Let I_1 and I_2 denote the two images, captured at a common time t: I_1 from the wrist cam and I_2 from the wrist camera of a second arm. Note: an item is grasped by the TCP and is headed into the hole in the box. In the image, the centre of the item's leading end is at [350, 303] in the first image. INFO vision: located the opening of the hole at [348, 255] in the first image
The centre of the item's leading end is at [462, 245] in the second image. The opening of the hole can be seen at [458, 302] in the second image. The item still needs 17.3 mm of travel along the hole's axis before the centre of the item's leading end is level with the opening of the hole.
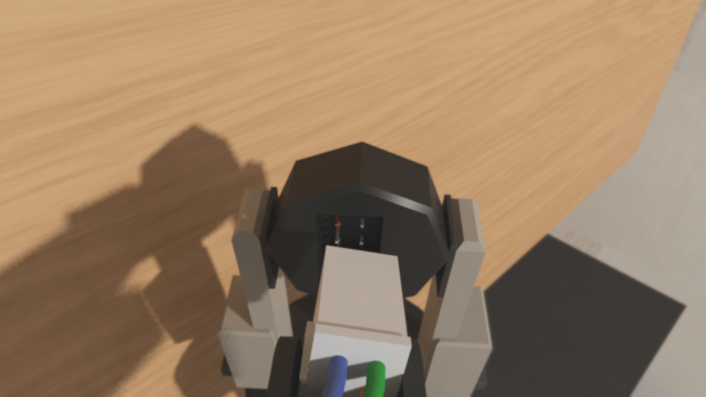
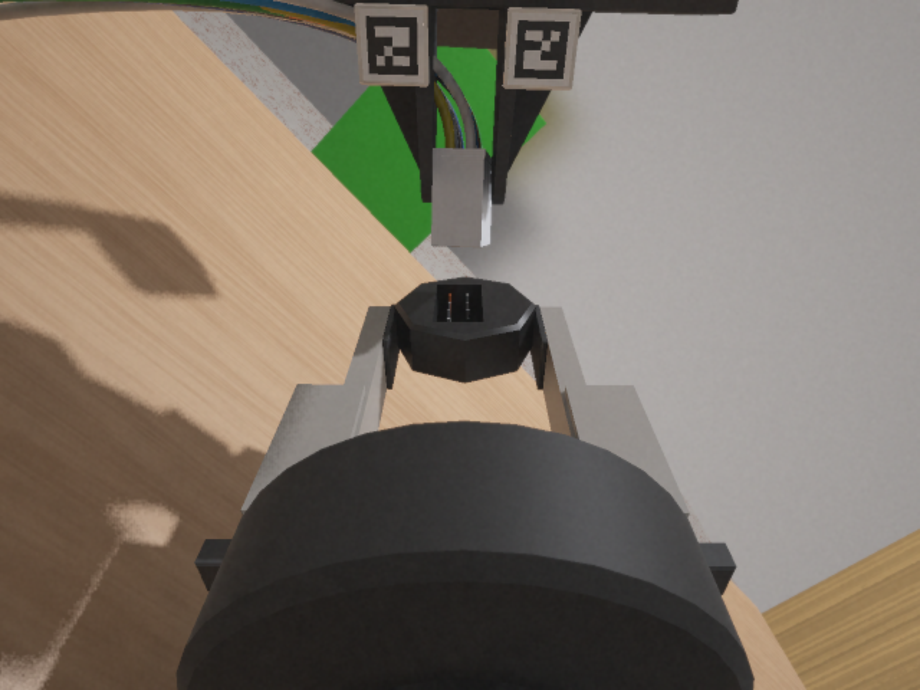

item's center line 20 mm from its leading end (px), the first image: [348, 374]
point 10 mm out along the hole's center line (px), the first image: [346, 288]
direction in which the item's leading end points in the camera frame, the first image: [0.01, -0.44, 0.90]
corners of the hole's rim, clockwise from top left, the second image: [436, 284], [481, 284], [483, 321], [432, 321]
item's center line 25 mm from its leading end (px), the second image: [465, 161]
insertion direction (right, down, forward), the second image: [0.00, 0.87, 0.50]
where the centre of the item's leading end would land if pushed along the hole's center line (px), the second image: [462, 295]
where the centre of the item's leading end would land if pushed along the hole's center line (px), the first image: [354, 242]
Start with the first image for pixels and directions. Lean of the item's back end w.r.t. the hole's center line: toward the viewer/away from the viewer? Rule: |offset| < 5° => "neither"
toward
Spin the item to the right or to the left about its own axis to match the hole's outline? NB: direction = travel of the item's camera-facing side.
left
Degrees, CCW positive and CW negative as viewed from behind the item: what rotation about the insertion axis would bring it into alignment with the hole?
8°
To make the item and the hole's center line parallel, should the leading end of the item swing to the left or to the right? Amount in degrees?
right, 1°
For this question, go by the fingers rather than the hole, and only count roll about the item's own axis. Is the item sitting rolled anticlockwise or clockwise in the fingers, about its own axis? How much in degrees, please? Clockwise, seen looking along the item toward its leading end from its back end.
clockwise, 8°
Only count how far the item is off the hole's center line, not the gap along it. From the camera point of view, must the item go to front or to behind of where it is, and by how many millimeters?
To behind, 5 mm
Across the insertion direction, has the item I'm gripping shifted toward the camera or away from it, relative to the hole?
It has shifted toward the camera.
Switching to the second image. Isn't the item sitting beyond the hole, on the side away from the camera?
Yes
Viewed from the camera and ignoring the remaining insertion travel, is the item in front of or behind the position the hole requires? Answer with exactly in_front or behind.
behind
